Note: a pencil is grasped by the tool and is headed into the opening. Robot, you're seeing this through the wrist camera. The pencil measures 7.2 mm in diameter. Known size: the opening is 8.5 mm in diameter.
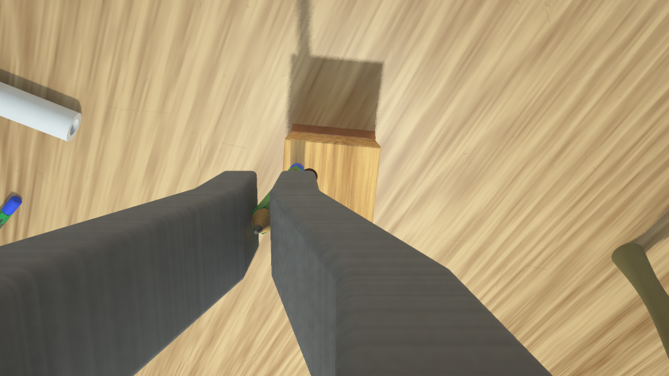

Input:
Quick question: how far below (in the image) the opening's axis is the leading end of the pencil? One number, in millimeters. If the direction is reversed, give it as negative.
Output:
-3.4

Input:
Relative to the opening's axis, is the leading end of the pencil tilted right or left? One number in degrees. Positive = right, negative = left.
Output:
0

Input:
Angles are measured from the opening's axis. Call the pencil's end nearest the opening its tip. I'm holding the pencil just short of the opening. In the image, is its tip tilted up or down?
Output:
Down
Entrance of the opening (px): (309, 176)
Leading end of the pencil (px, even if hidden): (297, 169)
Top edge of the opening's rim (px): (309, 168)
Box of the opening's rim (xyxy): [300, 168, 317, 185]
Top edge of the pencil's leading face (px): (297, 164)
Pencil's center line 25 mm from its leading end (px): (293, 175)
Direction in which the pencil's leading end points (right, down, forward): [-0.01, -0.13, 0.99]
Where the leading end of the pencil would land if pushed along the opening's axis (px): (297, 169)
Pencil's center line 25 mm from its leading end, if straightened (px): (293, 178)
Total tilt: 3 deg
